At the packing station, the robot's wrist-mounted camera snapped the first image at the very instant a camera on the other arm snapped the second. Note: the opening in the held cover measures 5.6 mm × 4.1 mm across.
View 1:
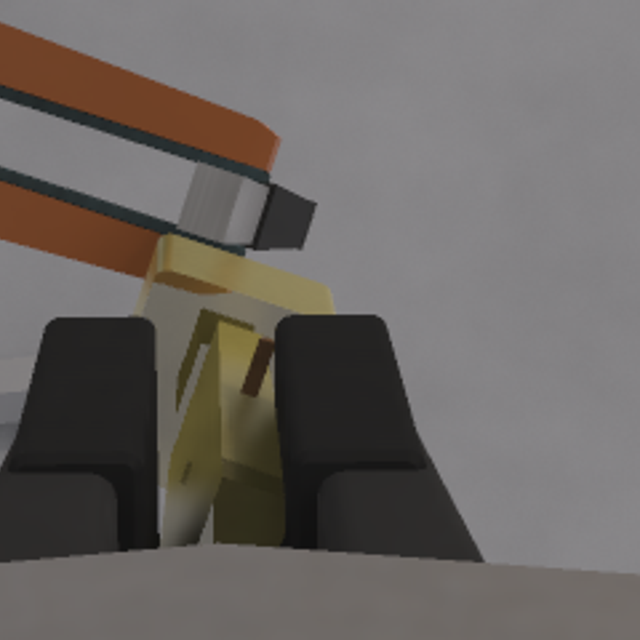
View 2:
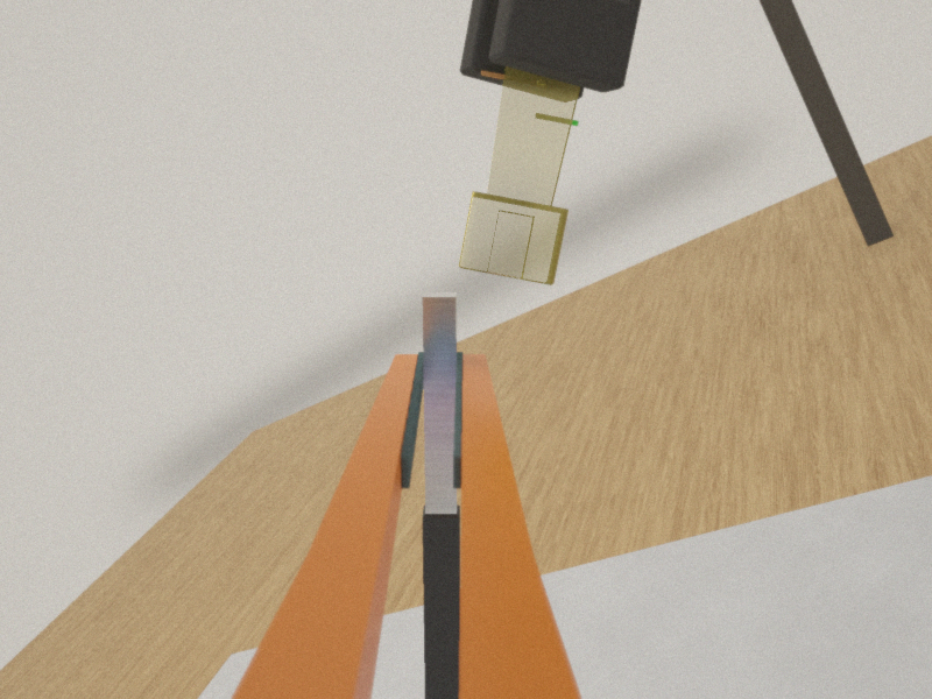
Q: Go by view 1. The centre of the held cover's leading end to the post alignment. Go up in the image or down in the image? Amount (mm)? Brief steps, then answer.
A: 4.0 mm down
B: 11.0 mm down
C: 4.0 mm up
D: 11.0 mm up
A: Leading end at (215, 351), post at (210, 202)
Gap along the axis ≈ 2.3 mm
Pushed straight on, it lands at (217, 350)
Its miss has a component of 147.9 px down in the image
Scale that way ≈ 13.4 px/mm
Offset = 147.9 / 13.4 = 11.0 mm
=> D

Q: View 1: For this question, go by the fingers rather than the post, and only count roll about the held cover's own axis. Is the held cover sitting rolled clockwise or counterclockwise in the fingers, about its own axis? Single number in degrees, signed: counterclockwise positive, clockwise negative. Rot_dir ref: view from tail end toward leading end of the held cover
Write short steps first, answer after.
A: Across its leading end, its midline runs from (129, 323) to (301, 380)
Square in the fingers, that would run from (124, 352) to (306, 350)
So it's rolled about 19° clockwise
=> -19

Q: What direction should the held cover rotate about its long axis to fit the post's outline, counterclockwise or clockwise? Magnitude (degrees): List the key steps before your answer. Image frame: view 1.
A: Across its leading end, its midline runs from (129, 323) to (301, 380)
Matched to the post, that would run from (128, 325) to (301, 378)
So it's rolled about 1° clockwise
=> Counterclockwise, 1°

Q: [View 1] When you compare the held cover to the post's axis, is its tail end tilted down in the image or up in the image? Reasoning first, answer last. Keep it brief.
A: Leading end at (215, 351)
30 mm back along its center line: (216, 480)
If it were straight, that would be at (179, 374)
The difference has a component of 106.7 px down in the image
At about 16.24 px/mm, that's 106.7 / 16.24 = 6.6 mm
Its tail end leans asin(6.6 / 30) = 13° that way, so its leading end points up in the image
=> Down

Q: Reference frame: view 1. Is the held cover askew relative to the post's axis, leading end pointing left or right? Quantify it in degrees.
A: Left, 4°

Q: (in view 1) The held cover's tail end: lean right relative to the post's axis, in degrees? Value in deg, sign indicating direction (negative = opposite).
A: 4

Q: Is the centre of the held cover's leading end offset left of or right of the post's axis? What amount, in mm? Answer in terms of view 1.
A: Right, 0.6 mm
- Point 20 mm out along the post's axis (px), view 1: (186, 197)
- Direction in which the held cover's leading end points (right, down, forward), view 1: [0.01, -0.28, 0.96]
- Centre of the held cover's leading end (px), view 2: (504, 275)
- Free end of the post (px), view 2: (439, 294)
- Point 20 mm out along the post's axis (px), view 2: (438, 164)
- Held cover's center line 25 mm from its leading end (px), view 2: (534, 119)
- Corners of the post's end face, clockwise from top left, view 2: (423, 292), (456, 292), (456, 296), (422, 296)
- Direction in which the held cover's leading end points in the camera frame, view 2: [-0.18, 0.98, 0.12]
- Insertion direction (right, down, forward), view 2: [0.00, 0.97, 0.26]
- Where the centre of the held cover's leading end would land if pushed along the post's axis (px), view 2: (504, 289)

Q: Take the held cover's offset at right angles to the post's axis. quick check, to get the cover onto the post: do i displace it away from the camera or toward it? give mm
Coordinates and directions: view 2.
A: toward the camera, 4.1 mm

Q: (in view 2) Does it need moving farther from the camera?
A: No.

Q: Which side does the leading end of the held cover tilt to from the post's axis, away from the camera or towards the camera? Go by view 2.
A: Towards
